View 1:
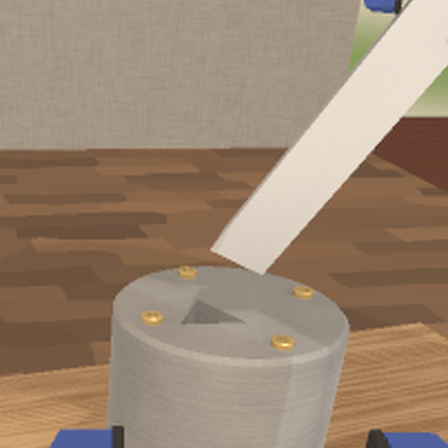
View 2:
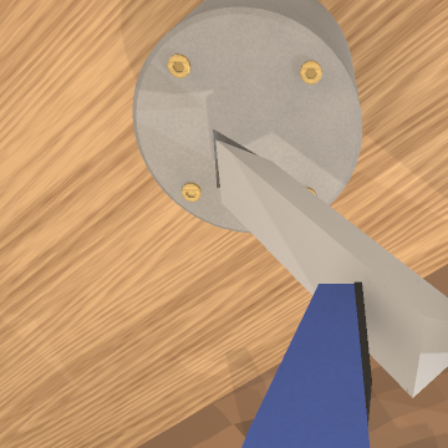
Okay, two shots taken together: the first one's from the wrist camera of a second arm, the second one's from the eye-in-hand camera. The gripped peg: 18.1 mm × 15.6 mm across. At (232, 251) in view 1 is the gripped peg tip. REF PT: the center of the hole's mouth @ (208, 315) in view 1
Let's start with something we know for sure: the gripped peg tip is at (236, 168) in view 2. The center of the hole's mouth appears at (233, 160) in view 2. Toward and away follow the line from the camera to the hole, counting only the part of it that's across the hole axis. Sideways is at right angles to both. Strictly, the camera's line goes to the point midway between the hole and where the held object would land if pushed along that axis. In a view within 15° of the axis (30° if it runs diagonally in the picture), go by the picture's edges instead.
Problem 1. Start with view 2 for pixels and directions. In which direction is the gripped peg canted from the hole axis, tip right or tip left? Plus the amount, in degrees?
29.4 degrees left

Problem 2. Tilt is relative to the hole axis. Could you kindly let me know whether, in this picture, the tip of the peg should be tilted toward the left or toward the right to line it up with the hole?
The tip should be tilted toward the right.

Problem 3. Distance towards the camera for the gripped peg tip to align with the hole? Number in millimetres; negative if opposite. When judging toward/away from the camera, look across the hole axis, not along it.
-5.9

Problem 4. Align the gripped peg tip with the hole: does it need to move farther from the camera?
Yes

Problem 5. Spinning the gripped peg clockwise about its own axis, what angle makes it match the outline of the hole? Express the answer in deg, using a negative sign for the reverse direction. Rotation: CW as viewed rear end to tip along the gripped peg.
1.8

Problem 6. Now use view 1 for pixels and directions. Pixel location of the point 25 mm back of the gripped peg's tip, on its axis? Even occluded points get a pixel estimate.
(293, 177)

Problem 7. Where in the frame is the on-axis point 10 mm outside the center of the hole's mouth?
(212, 281)

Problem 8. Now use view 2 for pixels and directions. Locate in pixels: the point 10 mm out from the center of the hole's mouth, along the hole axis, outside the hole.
(228, 173)

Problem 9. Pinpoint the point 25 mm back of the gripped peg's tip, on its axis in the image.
(280, 206)

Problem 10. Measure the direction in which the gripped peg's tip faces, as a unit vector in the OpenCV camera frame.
[-0.52, -0.52, 0.68]

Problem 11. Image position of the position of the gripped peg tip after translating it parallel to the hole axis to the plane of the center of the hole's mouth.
(244, 144)

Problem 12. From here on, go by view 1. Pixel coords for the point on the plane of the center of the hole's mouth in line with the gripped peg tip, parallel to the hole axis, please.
(224, 310)

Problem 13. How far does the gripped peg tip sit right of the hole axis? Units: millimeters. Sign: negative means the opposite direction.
4.3

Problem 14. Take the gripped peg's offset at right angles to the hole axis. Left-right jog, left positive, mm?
4.3 mm

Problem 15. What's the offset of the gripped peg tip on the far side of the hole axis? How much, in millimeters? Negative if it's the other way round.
4.3

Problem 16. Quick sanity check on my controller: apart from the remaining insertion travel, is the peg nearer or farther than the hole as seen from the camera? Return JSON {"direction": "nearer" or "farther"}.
{"direction": "farther"}
